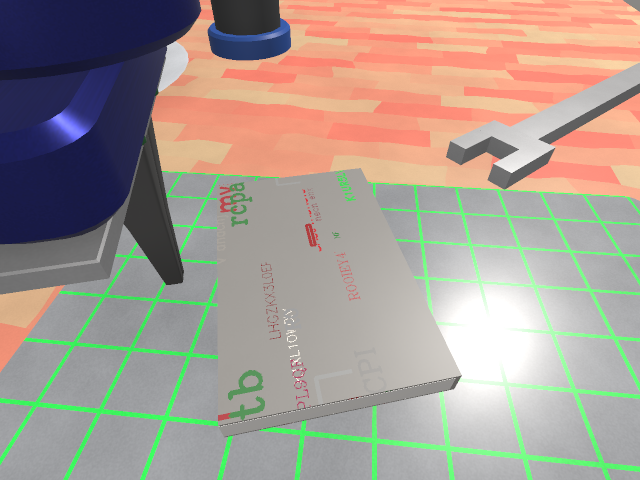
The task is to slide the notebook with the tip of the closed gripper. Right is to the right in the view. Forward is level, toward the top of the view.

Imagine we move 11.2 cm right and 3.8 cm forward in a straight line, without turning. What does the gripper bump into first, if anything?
The notebook
